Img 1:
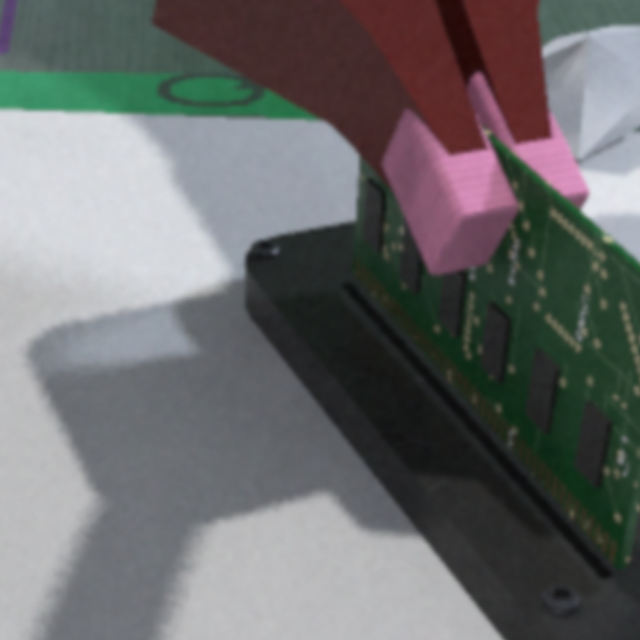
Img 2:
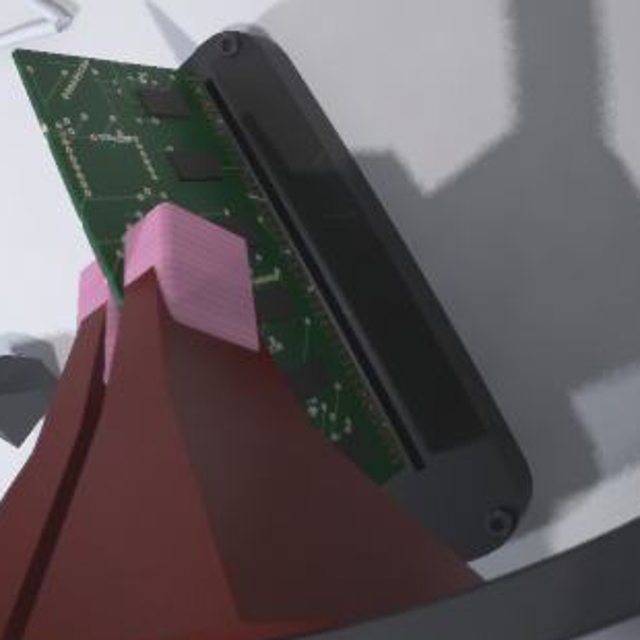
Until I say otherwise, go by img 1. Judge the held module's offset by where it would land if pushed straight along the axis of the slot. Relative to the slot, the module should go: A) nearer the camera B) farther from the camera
B

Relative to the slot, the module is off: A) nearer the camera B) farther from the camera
A

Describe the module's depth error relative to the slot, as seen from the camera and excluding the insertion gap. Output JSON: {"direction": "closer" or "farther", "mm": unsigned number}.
{"direction": "closer", "mm": 1.5}

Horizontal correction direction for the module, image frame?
left

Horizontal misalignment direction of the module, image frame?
right

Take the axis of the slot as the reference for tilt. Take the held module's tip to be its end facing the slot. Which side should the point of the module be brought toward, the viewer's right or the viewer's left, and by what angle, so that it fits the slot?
The viewer's right, 1.6°

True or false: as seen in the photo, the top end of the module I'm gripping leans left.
False

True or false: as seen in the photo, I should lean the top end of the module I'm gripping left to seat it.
True
